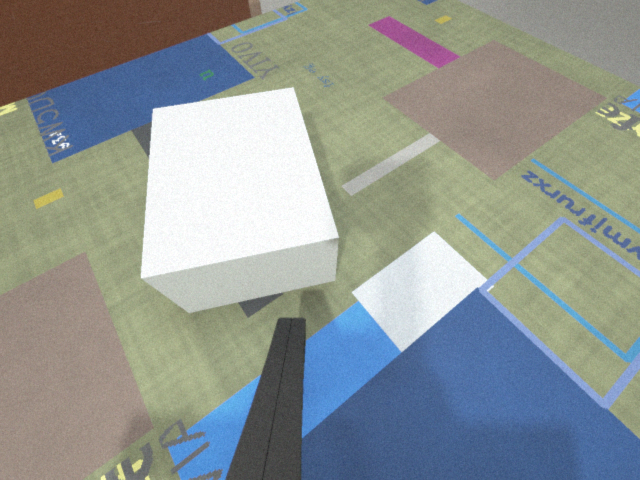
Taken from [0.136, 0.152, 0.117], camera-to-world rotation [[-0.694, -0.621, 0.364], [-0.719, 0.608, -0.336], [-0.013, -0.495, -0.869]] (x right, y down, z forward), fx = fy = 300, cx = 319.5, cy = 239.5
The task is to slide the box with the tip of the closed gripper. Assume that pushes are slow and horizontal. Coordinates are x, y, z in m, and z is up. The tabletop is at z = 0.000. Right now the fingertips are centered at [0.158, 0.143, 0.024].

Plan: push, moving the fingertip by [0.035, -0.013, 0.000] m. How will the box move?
It slides along with almost no turn.
